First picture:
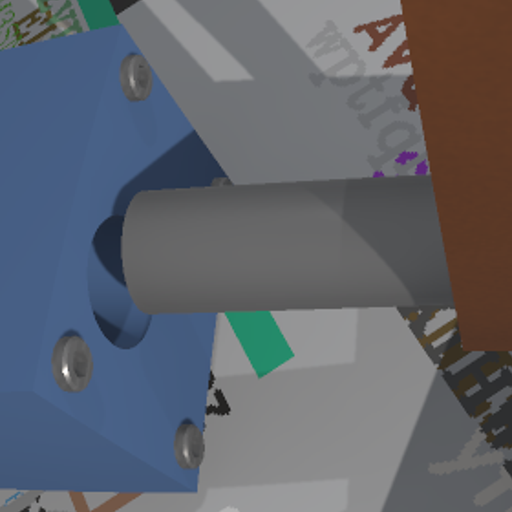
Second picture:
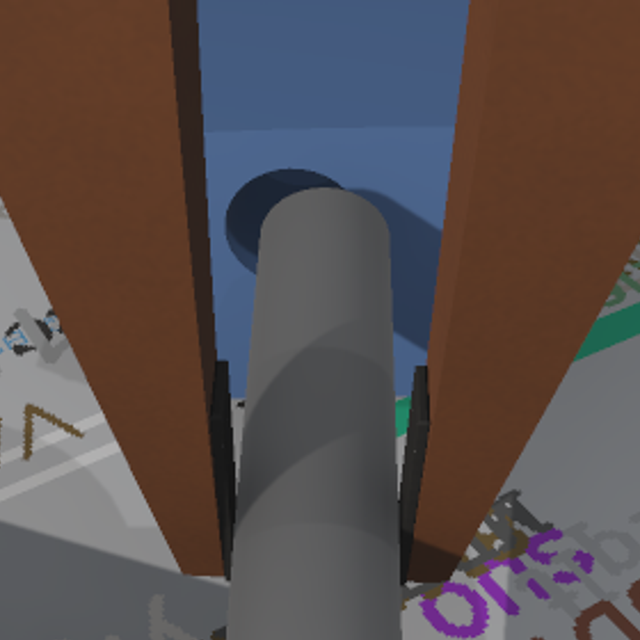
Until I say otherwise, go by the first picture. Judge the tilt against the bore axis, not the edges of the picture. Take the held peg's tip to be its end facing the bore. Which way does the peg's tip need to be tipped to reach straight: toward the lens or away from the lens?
Away from the lens, by 5°.

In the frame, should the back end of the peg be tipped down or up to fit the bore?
up

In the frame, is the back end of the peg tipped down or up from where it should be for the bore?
down

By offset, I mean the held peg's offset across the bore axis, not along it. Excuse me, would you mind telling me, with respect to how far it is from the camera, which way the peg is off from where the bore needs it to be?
Too far from the camera

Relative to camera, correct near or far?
Near

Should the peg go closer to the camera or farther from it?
Closer

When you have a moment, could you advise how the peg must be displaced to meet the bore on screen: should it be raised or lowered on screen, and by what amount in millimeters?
Lowered, 3.6 mm

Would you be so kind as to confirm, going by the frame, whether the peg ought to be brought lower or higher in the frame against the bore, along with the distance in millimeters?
Lower, 3.6 mm
